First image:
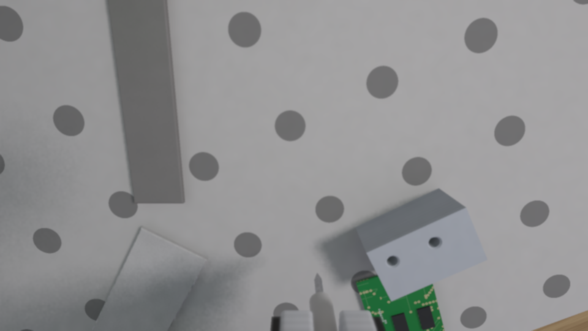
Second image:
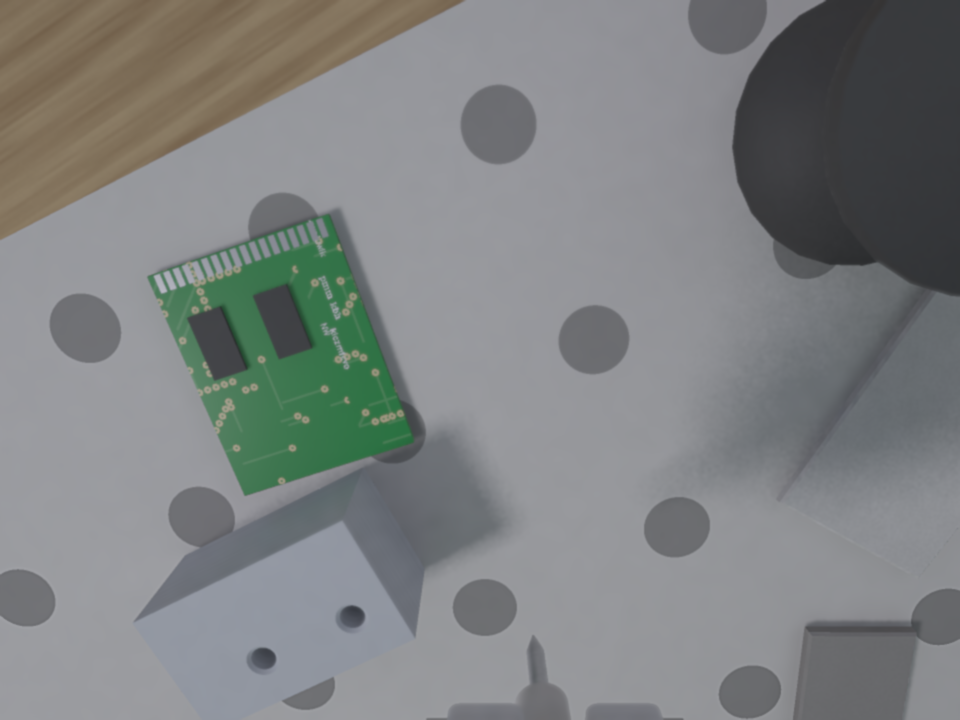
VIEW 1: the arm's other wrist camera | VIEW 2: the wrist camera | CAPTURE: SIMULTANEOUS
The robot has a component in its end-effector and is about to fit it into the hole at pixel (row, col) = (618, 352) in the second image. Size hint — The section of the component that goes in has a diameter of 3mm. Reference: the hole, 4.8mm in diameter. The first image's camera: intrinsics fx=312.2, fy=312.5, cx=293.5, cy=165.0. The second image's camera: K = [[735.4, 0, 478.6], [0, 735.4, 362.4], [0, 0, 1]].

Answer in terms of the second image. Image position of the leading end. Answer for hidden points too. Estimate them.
(533, 636)
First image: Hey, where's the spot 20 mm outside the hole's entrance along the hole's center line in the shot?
(409, 291)
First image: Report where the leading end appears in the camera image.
(317, 273)
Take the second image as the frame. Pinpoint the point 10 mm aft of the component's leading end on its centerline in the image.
(537, 673)
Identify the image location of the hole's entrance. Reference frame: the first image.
(392, 261)
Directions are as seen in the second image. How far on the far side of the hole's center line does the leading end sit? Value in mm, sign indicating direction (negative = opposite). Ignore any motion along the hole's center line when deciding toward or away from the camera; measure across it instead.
-4
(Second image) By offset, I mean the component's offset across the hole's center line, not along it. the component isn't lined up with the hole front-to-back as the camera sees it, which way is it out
forward, toward the camera
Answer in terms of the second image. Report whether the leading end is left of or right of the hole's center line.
Right
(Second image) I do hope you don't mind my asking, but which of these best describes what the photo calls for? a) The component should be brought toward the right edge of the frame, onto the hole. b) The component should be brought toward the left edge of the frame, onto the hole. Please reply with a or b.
b
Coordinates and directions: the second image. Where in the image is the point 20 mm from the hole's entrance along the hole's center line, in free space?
(331, 692)
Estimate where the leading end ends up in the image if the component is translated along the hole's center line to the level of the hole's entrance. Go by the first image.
(316, 264)
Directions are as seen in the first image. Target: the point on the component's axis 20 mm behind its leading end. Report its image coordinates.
(321, 306)
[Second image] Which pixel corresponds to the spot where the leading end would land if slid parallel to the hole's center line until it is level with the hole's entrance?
(530, 613)
